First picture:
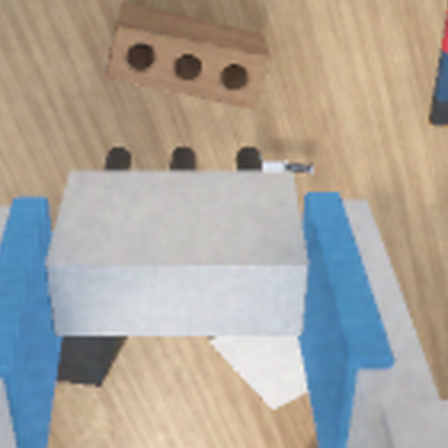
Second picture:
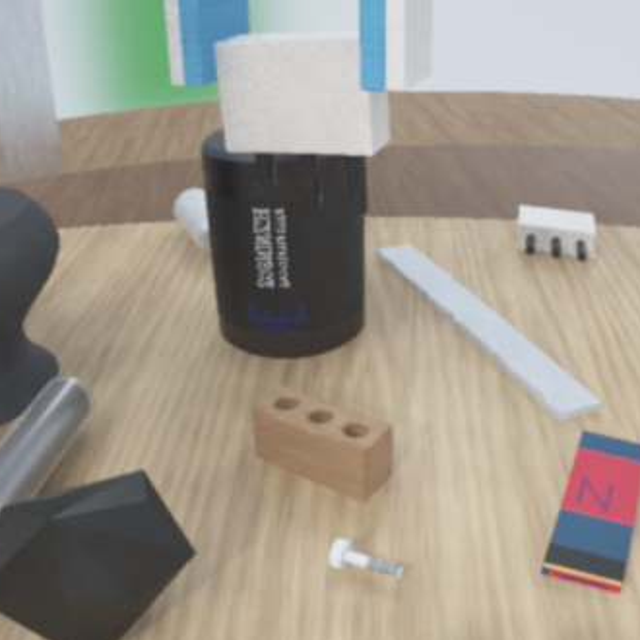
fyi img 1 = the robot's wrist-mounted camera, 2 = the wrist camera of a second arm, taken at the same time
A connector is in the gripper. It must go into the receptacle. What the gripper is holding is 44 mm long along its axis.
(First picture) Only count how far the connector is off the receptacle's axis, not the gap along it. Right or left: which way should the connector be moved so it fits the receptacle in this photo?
right
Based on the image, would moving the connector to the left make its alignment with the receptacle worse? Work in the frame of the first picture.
Yes
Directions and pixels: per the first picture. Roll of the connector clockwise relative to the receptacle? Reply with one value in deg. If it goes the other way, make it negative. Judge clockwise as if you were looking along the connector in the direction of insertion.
-14
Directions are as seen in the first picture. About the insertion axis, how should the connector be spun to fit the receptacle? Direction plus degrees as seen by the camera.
CW 14°
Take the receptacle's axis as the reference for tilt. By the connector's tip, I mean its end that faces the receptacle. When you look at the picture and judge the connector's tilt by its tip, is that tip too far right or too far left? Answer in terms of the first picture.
The tip is too far right.
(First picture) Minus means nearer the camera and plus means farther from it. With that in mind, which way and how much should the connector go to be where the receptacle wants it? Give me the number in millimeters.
+5.4 mm
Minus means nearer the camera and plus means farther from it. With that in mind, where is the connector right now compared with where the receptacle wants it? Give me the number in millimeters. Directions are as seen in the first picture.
-5.4 mm
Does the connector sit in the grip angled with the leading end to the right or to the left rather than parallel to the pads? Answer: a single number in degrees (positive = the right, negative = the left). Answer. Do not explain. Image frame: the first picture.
2
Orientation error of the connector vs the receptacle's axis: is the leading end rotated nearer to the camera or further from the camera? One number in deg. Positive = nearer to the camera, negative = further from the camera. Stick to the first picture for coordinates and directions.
1
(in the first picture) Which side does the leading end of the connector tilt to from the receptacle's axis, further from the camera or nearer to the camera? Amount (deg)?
Nearer, 1°
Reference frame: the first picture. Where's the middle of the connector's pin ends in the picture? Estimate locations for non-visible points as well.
(183, 157)
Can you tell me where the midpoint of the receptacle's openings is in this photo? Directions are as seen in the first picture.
(187, 68)
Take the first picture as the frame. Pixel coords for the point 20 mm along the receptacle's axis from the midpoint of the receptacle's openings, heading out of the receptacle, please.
(189, 100)
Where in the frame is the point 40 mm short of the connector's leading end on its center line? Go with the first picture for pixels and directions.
(177, 287)
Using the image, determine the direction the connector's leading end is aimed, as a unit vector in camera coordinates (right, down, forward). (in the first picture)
[-0.02, -0.55, 0.83]
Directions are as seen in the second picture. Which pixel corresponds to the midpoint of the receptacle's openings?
(320, 414)
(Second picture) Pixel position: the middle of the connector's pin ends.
(312, 208)
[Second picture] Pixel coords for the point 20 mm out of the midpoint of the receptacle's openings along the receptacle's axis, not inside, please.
(317, 353)
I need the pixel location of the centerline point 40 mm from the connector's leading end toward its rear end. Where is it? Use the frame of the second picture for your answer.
(299, 50)
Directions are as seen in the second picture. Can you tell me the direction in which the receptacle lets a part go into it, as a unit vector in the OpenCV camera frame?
[0.01, 0.78, 0.63]
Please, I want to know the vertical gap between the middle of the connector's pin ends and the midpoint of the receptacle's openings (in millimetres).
58.8 mm
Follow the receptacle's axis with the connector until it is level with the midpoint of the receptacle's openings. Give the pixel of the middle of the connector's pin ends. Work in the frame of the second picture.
(321, 403)
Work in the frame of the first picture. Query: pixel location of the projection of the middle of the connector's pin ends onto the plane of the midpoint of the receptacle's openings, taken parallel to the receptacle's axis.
(180, 47)
